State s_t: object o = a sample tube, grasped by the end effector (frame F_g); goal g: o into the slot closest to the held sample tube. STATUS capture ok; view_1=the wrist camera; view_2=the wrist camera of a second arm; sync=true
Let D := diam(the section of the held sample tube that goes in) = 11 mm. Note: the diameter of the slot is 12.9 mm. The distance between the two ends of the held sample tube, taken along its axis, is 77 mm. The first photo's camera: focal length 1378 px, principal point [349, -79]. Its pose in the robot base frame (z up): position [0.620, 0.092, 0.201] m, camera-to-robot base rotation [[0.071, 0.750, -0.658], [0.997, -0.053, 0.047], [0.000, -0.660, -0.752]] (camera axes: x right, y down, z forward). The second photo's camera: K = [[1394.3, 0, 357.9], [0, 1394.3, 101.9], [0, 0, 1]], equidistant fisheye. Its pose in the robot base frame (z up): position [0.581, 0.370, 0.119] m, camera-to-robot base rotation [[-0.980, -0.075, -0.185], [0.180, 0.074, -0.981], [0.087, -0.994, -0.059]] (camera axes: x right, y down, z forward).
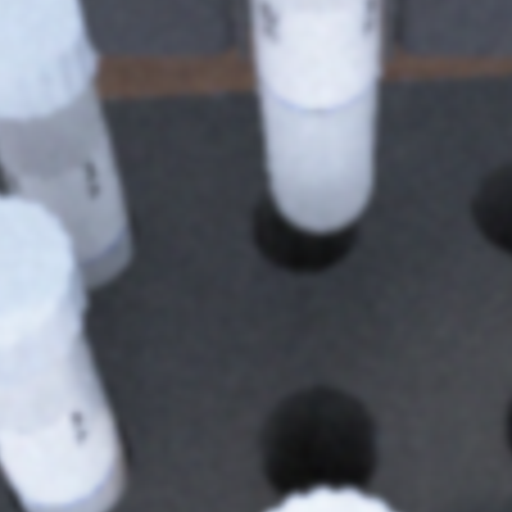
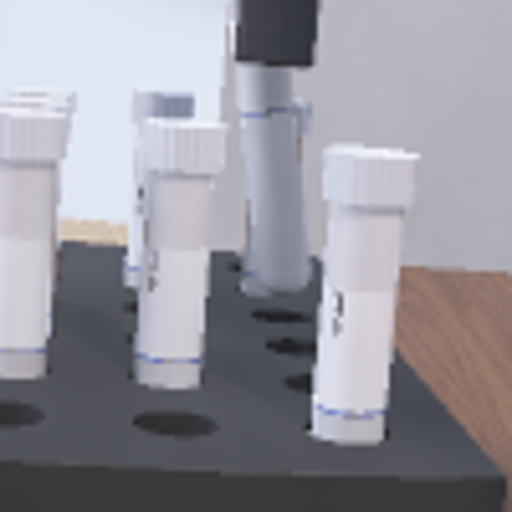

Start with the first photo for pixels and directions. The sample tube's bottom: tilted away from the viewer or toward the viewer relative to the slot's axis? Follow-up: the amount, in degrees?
11° away
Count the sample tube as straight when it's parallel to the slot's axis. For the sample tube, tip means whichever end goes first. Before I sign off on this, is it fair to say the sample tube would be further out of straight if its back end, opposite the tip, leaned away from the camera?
No
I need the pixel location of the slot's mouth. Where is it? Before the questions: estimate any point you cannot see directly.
[305, 223]
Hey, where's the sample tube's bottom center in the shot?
[321, 196]
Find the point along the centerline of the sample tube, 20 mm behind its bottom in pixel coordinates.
[319, 129]
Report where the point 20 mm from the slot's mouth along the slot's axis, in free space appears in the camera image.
[301, 129]
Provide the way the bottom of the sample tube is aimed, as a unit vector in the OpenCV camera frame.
[-0.01, 0.51, 0.86]
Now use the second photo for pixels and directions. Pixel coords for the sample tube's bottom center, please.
[287, 295]
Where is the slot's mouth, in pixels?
[280, 316]
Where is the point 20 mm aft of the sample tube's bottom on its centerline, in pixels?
[276, 199]
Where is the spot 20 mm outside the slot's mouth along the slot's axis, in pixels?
[288, 220]
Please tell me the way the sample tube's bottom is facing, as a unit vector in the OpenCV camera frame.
[0.10, 0.99, 0.09]
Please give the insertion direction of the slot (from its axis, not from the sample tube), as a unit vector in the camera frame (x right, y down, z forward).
[-0.09, 0.99, 0.06]
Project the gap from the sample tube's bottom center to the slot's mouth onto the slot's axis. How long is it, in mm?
5 mm
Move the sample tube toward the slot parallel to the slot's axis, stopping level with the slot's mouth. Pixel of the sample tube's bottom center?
[285, 318]
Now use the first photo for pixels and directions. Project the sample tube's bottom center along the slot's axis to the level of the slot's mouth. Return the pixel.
[322, 217]
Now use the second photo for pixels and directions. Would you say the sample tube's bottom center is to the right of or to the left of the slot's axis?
right
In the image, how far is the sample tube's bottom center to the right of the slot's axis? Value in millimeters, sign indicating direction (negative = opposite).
1
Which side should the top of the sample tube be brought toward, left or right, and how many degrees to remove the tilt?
Right, 11°
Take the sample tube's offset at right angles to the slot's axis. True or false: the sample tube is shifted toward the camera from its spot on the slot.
True
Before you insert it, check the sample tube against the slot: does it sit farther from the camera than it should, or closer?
Closer
